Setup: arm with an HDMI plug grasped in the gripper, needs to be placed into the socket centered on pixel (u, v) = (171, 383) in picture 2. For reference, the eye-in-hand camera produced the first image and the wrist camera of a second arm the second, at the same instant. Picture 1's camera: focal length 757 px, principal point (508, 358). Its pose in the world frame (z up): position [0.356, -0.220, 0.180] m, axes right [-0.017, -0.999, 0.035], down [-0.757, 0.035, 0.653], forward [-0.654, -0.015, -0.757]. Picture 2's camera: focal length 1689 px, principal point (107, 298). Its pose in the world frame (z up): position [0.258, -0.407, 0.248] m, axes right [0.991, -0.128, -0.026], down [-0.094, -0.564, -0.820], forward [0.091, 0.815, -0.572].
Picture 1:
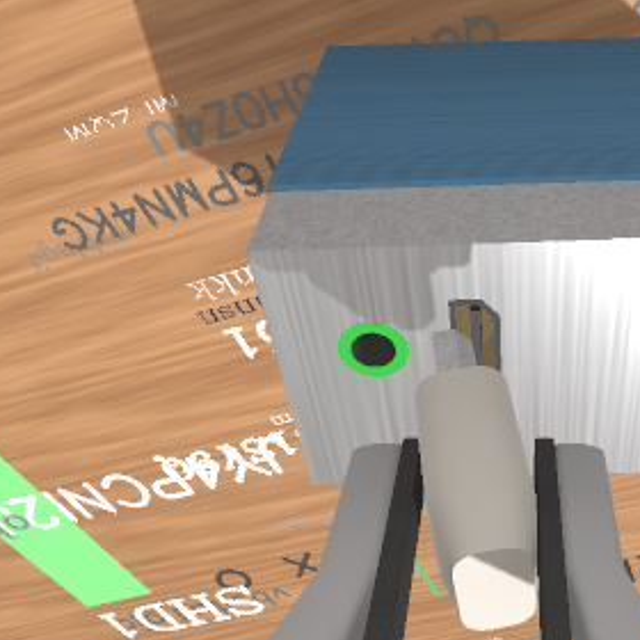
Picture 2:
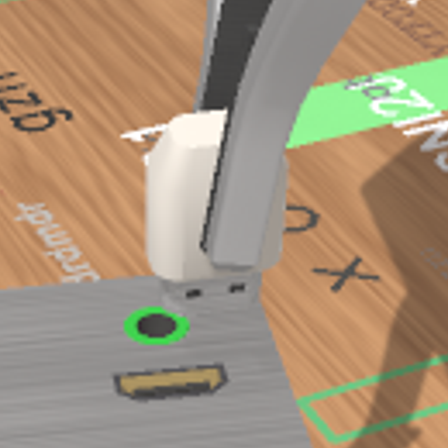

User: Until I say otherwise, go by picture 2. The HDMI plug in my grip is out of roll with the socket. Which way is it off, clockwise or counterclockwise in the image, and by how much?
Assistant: Counterclockwise, by 3°.

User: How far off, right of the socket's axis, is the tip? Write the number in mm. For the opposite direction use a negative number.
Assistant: 5.6

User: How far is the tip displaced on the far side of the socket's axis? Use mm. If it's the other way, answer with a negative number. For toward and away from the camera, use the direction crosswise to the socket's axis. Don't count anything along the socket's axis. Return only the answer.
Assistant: 3.1

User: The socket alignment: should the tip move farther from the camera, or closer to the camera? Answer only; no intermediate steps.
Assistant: Closer

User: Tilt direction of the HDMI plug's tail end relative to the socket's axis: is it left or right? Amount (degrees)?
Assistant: 1 degree right

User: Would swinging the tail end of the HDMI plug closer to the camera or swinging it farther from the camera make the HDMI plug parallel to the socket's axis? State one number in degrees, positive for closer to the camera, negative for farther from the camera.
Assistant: -7

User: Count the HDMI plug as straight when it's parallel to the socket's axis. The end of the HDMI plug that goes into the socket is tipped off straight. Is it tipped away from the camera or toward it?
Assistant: away

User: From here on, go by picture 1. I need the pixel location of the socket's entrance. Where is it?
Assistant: (476, 346)

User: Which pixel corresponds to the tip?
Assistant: (457, 372)

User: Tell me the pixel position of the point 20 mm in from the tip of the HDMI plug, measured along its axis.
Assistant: (479, 500)

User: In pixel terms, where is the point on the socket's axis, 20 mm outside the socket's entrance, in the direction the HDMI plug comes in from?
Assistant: (476, 454)

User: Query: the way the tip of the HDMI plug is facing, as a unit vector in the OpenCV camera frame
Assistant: [-0.17, -0.64, 0.75]

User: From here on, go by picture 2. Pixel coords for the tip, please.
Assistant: (211, 302)

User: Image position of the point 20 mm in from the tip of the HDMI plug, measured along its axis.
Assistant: (216, 191)

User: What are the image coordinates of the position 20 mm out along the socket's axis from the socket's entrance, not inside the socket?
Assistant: (171, 267)

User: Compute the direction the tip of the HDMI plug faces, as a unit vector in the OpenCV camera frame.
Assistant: [0.01, 0.74, 0.67]

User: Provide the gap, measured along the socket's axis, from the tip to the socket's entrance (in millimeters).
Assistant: 12.0

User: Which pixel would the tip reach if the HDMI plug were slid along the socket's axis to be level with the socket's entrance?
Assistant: (210, 370)

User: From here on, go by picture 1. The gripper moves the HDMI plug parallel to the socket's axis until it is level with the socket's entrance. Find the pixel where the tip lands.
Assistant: (458, 312)
